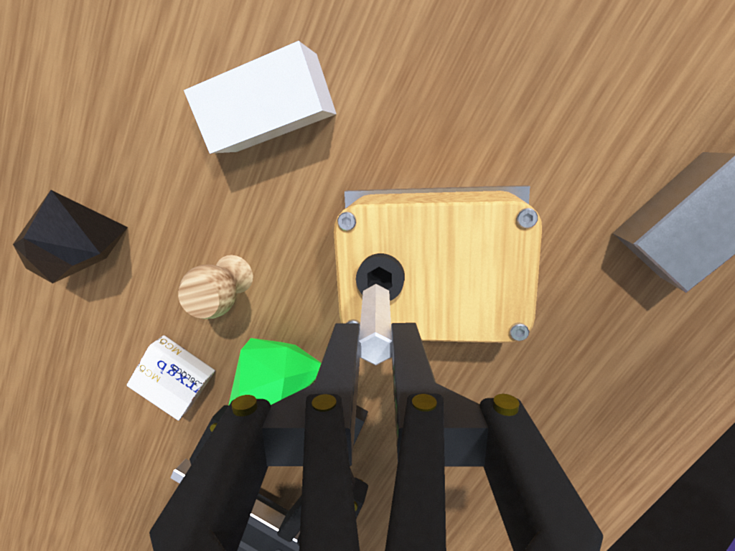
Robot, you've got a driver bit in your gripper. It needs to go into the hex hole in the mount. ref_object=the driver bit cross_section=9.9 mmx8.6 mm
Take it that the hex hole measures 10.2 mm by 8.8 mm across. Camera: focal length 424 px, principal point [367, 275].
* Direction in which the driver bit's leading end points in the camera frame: [0.02, -0.36, 0.93]
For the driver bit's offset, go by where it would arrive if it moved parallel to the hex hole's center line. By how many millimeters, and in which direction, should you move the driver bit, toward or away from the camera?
2.5 mm toward the camera
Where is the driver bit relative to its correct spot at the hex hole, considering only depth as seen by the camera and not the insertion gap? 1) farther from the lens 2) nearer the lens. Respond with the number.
1
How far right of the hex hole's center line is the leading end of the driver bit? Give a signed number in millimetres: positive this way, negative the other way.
0.9
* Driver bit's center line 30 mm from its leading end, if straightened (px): [361, 335]
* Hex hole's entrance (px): [379, 280]
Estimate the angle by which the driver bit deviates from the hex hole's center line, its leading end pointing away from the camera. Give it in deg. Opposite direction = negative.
-1
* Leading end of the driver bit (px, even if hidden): [376, 297]
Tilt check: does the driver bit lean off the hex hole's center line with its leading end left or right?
Left
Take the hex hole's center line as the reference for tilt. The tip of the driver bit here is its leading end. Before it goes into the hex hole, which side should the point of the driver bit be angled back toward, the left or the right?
It should be angled back toward the right.
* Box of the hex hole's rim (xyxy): [367, 267, 392, 292]
